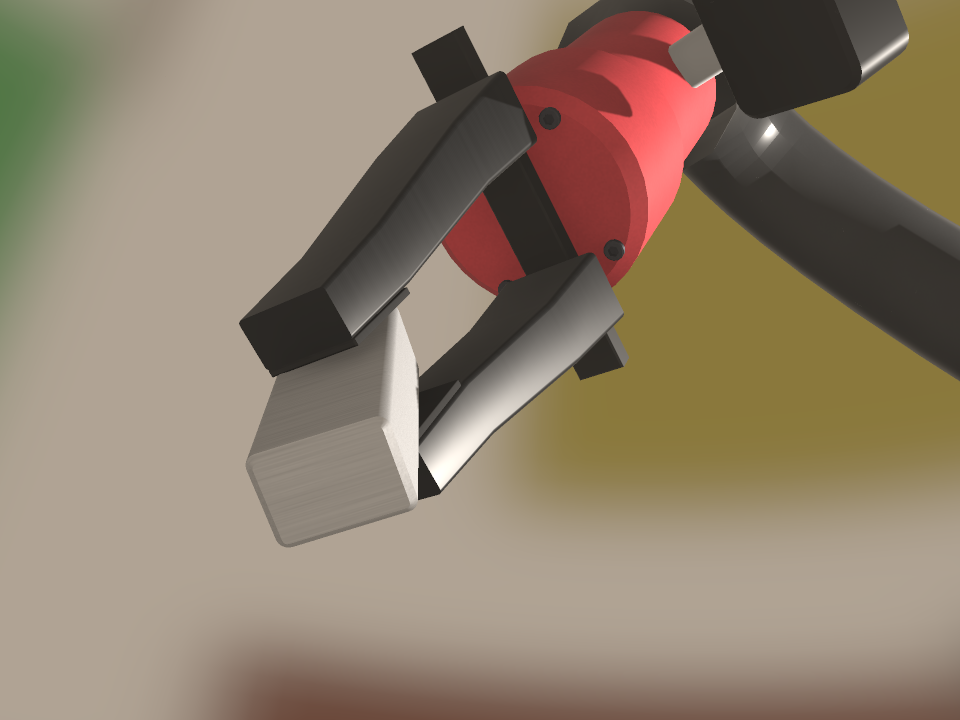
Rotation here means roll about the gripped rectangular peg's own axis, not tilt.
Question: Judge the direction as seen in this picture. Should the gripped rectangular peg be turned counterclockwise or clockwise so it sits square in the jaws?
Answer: counterclockwise

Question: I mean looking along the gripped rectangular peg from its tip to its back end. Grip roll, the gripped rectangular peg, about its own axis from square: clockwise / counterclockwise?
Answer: clockwise

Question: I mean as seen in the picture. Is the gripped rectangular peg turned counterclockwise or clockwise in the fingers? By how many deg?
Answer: clockwise, 10°

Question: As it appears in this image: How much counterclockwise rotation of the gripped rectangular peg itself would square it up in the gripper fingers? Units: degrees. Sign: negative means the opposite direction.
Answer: 10
